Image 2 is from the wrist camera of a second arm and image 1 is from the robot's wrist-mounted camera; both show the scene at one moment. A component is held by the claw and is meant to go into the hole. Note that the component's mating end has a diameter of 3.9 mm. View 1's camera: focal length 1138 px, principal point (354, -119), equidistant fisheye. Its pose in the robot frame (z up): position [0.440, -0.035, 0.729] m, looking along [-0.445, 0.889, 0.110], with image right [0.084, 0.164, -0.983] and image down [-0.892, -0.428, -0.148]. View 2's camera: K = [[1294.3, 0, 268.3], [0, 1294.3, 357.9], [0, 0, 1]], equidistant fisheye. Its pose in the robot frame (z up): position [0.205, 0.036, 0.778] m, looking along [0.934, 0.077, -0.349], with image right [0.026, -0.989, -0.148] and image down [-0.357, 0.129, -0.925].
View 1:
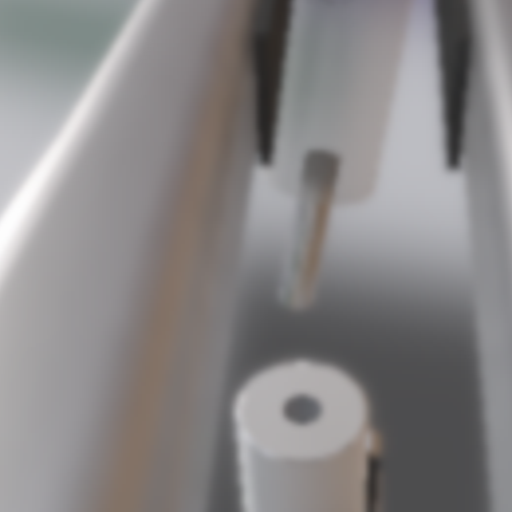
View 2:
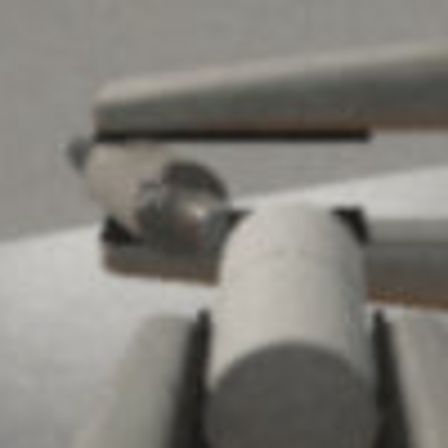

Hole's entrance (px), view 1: (302, 409)
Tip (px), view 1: (295, 301)
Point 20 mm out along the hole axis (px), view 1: (300, 288)
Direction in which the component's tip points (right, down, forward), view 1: [-0.18, 0.98, 0.13]
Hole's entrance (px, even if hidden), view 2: (291, 265)
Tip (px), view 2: (213, 228)
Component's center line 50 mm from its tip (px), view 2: (127, 176)
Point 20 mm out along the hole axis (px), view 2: (291, 207)
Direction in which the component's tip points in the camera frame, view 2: [0.30, 0.25, -0.92]
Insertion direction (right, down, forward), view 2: [-0.02, 0.42, -0.91]
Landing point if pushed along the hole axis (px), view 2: (209, 255)
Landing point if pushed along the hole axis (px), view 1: (296, 351)

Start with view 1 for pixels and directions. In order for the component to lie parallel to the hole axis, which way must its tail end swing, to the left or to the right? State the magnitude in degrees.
Left, 10 deg

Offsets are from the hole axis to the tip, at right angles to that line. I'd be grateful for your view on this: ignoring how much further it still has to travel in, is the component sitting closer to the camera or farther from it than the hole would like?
farther

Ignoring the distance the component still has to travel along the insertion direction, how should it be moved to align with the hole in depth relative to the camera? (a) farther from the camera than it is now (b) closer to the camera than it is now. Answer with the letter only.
b

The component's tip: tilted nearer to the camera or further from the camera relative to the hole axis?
Nearer

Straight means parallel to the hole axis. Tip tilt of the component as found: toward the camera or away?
As found, the tip is tilted 18° toward the camera.

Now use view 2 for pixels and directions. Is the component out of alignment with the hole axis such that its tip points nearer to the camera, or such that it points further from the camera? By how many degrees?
Nearer, 11 deg

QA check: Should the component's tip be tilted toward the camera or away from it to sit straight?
The tip should be tilted 11° away from the camera.

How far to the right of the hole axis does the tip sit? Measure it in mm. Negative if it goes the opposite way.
-8.8

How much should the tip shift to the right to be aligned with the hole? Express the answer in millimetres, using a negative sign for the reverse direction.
8.8
